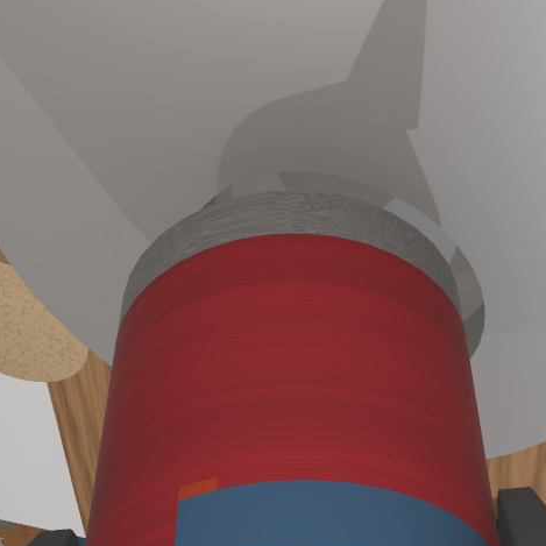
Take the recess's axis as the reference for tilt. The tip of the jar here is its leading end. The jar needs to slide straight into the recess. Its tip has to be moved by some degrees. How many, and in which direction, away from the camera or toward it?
6 degrees, toward the camera.
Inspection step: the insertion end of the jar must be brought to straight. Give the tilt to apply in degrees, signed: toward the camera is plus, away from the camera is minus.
6°
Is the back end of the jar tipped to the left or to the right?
right
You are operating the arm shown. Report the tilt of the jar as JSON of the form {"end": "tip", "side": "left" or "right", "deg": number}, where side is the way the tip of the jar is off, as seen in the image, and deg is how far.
{"end": "tip", "side": "left", "deg": 16}
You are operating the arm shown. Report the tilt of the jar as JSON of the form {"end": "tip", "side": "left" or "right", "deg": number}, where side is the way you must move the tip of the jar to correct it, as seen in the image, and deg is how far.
{"end": "tip", "side": "right", "deg": 16}
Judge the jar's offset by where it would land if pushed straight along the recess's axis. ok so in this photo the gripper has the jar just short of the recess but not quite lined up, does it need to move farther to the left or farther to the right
farther to the right
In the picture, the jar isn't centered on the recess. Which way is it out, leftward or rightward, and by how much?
Leftward, 5 mm
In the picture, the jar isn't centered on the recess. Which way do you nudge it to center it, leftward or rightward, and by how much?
Rightward, 5 mm
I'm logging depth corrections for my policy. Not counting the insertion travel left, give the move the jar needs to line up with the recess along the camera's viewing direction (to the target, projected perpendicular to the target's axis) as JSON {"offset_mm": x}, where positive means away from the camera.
{"offset_mm": 10}
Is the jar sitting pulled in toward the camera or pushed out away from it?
Pulled in toward the camera, 10 mm.
